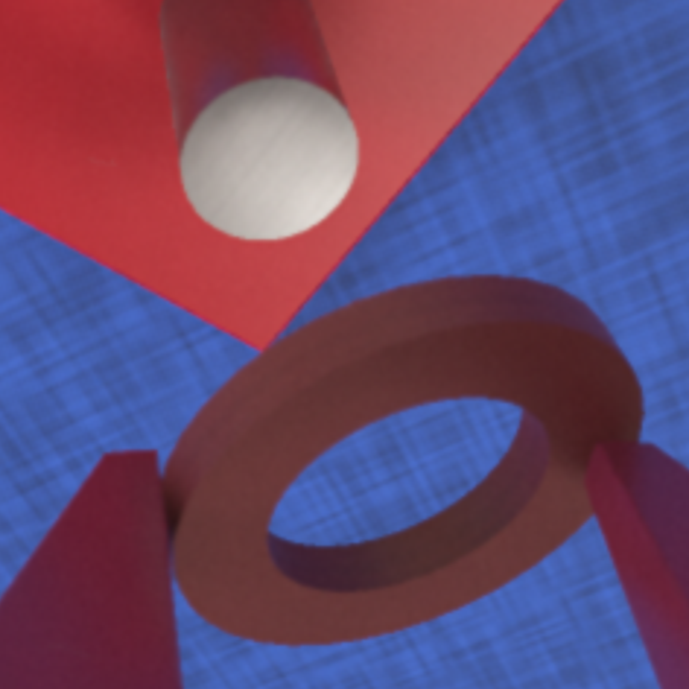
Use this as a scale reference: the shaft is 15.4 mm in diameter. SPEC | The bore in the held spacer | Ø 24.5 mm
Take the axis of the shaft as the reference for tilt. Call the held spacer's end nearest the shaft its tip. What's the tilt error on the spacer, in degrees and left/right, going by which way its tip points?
9° left
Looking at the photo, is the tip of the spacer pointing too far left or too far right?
It's pointing too far left.
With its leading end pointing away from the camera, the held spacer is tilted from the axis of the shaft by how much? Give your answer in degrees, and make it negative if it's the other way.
-15
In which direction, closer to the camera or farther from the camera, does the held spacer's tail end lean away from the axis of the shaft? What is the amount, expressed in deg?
15 deg farther
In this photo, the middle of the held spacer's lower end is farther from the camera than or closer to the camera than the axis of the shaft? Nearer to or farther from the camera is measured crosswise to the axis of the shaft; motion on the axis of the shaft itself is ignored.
farther
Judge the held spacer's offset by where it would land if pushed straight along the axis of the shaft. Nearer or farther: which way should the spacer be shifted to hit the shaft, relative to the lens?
Nearer
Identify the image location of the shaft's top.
(269, 161)
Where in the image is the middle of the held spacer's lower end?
(384, 454)
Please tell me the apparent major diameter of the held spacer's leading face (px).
492
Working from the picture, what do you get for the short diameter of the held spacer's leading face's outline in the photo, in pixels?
275
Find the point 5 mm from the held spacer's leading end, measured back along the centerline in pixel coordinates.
(406, 498)
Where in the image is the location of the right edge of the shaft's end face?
(356, 135)
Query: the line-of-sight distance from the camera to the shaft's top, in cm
13.9 cm
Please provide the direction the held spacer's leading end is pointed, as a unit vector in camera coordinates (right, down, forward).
[-0.24, -0.77, 0.59]
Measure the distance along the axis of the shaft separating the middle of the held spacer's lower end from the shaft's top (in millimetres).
19
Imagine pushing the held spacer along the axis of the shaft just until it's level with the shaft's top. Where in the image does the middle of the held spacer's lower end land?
(350, 330)
